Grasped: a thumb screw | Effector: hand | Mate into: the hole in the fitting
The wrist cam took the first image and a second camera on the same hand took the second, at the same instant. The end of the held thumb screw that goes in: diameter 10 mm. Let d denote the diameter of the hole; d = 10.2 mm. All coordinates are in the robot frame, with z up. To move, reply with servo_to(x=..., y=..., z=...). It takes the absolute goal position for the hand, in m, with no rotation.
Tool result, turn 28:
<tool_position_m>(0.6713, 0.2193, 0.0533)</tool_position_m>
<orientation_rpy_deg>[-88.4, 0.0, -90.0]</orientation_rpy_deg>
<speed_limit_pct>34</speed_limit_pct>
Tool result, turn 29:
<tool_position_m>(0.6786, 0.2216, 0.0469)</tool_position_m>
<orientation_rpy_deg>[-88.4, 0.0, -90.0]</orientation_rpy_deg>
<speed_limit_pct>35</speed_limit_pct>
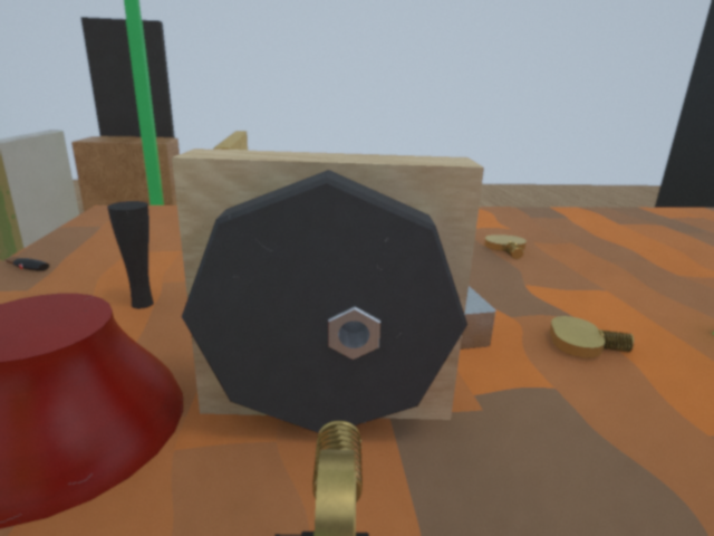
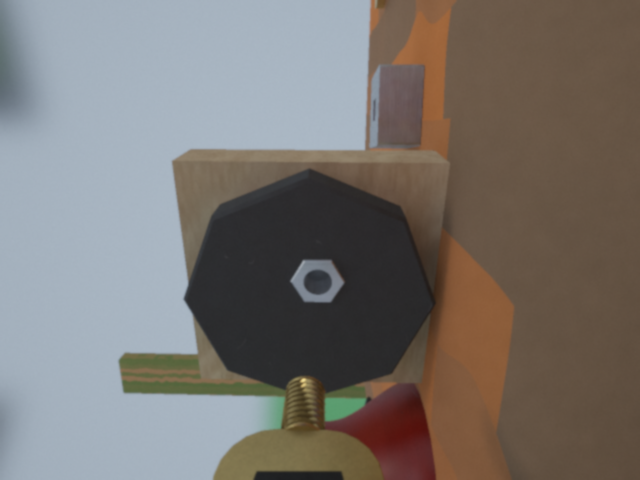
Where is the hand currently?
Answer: (0.6786, 0.2216, 0.0469)
